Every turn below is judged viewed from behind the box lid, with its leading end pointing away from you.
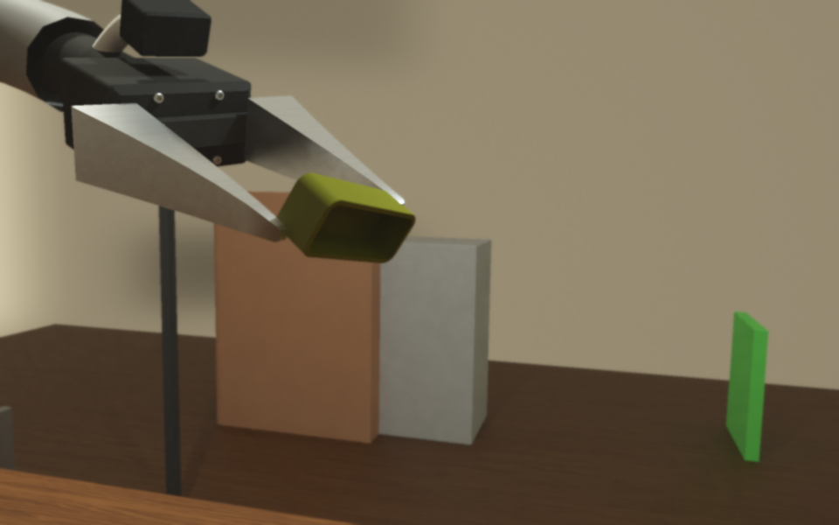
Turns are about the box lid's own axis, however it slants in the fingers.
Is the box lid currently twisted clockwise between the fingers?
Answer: no
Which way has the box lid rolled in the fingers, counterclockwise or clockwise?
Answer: counterclockwise
